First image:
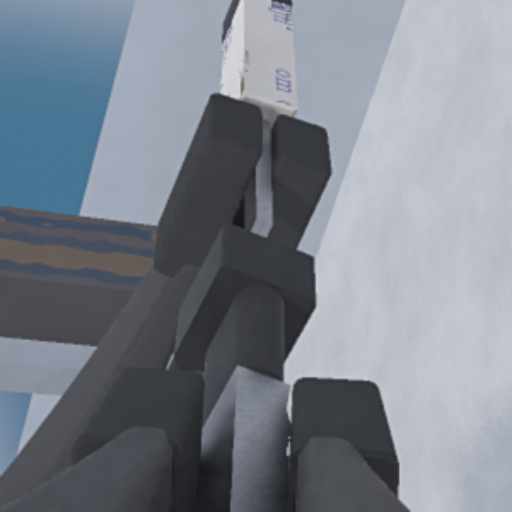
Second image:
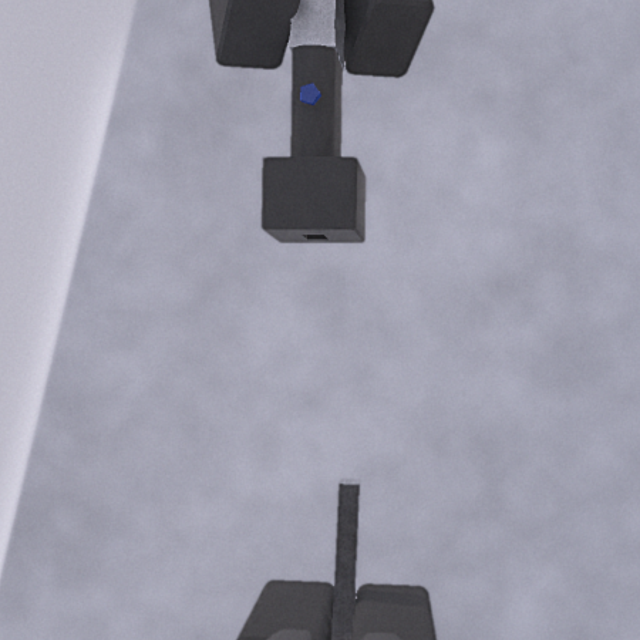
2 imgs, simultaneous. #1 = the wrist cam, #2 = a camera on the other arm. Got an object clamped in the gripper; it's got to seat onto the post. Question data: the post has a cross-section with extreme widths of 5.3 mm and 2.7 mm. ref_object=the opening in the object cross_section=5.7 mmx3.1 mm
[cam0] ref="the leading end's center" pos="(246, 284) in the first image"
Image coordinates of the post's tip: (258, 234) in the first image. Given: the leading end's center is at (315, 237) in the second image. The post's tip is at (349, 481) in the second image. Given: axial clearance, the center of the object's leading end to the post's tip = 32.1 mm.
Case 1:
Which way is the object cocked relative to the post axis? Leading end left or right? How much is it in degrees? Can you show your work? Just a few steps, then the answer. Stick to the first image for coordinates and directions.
Leading end at (246, 284)
30 mm back along its center line: (239, 446)
If it were straight, that would be at (245, 455)
The difference has a component of 5.8 px left
At about 9.27 px/mm, that's 5.8 / 9.27 = 0.6 mm
Its rear end leans asin(0.6 / 30) = 1° that way, so its leading end points right
Answer: right, 1°
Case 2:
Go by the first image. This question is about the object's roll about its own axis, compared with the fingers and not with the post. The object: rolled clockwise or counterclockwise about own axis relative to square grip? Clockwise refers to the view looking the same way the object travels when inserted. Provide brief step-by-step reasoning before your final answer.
Across its leading end, its midline runs from (200, 267) to (291, 302)
Square in the fingers, that would run from (196, 283) to (296, 286)
So it's rolled about 22° clockwise
Answer: clockwise
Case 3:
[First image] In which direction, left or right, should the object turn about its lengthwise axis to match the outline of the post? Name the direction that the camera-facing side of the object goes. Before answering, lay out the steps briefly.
Across its leading end, its midline runs from (200, 267) to (291, 302)
Matched to the post, that would run from (199, 269) to (293, 299)
So it's rolled about 4° right
Answer: left
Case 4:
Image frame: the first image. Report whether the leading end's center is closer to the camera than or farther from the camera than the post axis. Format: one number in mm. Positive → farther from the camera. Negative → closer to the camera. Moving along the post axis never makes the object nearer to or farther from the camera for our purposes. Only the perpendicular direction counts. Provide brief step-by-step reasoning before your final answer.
The first image: leading end at (246, 284), post at (258, 234)
The second image: leading end at (315, 237), post at (349, 481)
Let g be the gap along the axis, d the offset away from the first image's camera, and s the offset to the right in the first image
s ≈ -1.7 mm
In the first image it looks 6.4 mm out along the axis: 0.57 g + 0.82 d + 0.01 s = 6.4
In the second image it looks 33.5 mm out along the axis: 0.99 g - 0.12 d + 0.04 s = 33.5
Solving: g = 32.1 mm, d = -14.5 mm
Answer: -14.5
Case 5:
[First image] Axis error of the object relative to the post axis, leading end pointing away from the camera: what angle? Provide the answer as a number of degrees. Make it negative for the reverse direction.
+2
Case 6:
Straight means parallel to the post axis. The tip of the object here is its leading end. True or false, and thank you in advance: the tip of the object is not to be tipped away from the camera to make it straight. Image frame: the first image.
True
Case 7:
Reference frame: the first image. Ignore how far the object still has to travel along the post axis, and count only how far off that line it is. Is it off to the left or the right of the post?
left
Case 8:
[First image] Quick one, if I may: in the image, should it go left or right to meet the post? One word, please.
right
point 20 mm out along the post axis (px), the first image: (259, 315)
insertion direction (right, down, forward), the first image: [-0.03, -0.43, 0.90]
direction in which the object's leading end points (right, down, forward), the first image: [-0.01, -0.39, 0.92]
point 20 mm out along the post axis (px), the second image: (356, 323)
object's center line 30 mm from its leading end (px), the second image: (318, 27)
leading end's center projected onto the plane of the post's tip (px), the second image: (304, 467)
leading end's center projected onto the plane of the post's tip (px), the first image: (247, 154)
